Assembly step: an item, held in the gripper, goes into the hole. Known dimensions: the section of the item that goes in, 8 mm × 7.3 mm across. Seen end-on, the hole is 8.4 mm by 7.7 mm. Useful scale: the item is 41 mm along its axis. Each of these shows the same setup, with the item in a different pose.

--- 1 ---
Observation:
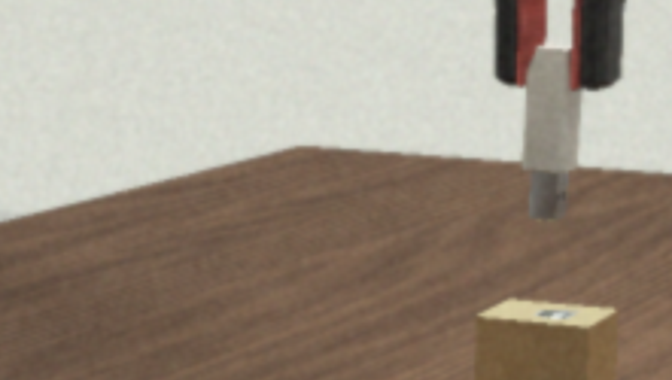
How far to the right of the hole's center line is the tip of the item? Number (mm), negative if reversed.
-3

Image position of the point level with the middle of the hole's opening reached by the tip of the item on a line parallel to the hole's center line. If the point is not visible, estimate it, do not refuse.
(543, 311)

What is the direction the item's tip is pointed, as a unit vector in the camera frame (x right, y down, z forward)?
[-0.05, 0.96, 0.28]

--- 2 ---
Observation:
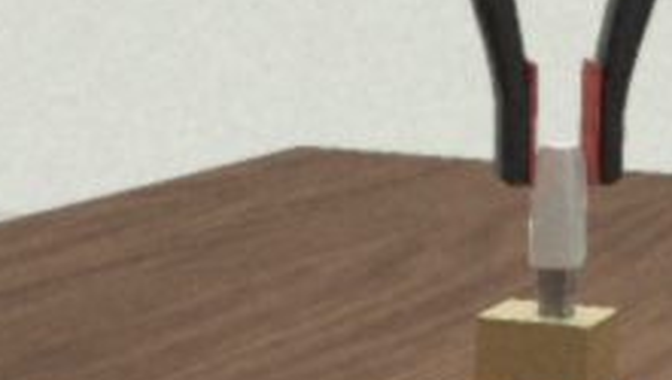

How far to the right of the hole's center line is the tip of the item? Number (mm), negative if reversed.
0

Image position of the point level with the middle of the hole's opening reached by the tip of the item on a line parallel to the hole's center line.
(555, 314)

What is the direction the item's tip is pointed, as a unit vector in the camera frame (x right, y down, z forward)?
[-0.01, 0.96, 0.26]

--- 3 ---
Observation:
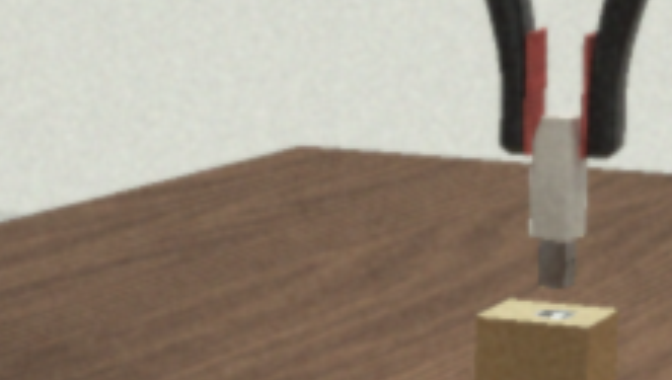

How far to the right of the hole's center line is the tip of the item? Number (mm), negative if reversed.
0

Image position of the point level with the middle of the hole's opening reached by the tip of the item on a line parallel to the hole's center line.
(554, 314)

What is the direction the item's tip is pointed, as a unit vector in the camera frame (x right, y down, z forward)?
[-0.02, 0.97, 0.26]

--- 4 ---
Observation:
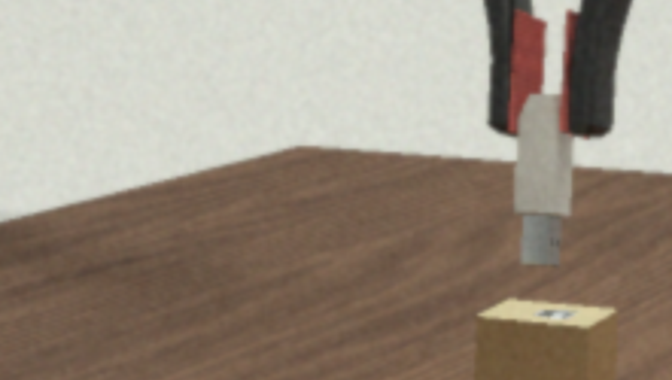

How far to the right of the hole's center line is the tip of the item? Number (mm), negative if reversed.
-4

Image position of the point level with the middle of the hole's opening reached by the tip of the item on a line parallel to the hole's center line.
(537, 312)

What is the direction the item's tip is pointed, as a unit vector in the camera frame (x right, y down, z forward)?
[-0.05, 1.00, 0.04]

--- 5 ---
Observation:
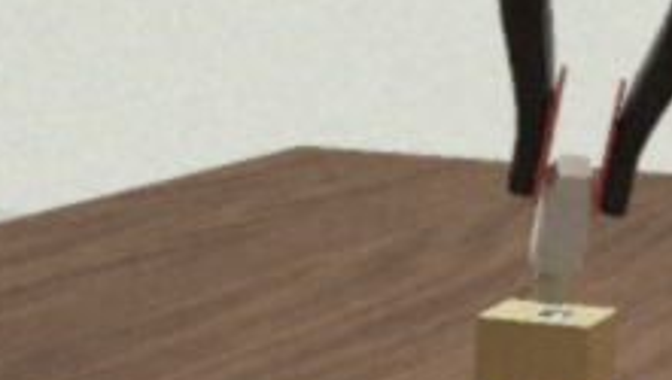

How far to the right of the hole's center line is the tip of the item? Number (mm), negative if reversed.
-2

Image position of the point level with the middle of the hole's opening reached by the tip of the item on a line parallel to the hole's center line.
(546, 313)

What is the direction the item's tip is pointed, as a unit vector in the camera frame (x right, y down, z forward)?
[-0.11, 0.67, 0.73]

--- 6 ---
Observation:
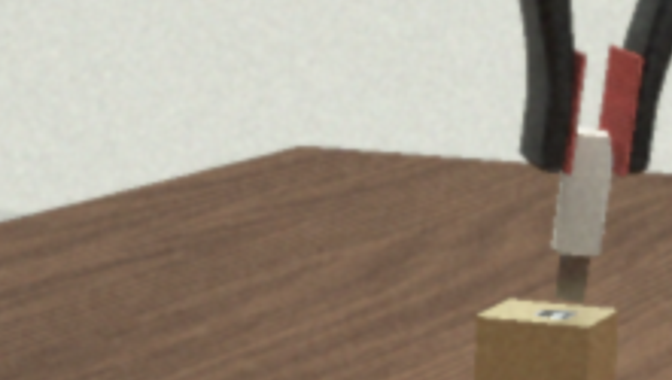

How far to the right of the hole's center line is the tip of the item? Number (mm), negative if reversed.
3

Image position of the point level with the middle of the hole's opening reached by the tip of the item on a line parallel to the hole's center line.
(569, 308)

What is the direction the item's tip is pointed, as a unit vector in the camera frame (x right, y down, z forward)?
[-0.11, 0.94, 0.32]

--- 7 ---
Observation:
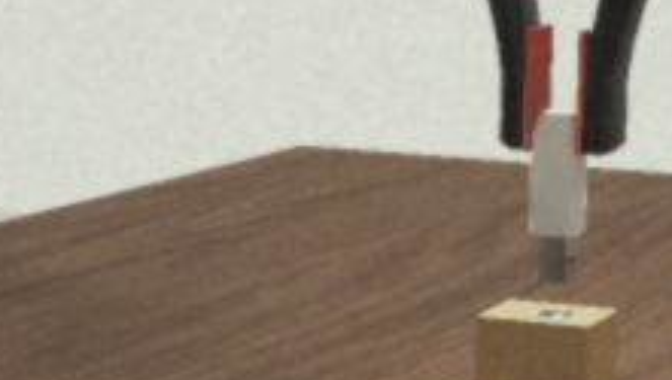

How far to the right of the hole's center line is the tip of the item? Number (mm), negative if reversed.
0

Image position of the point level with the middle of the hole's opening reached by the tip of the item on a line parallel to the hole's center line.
(555, 314)

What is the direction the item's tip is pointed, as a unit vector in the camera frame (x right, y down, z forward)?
[-0.01, 0.96, 0.26]

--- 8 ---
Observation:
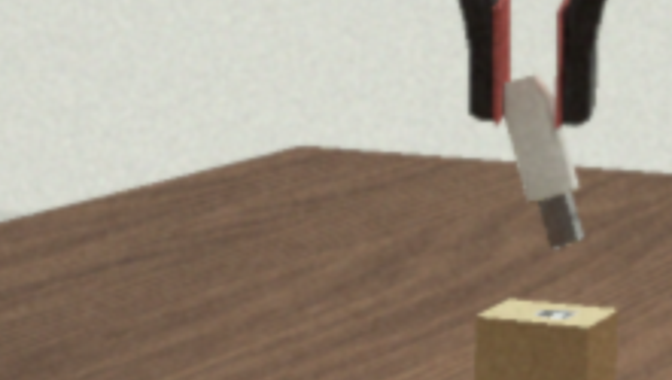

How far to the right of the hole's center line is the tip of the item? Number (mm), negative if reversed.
2

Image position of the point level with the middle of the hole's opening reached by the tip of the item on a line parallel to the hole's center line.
(564, 314)

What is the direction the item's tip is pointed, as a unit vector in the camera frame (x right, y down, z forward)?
[0.28, 0.95, 0.14]
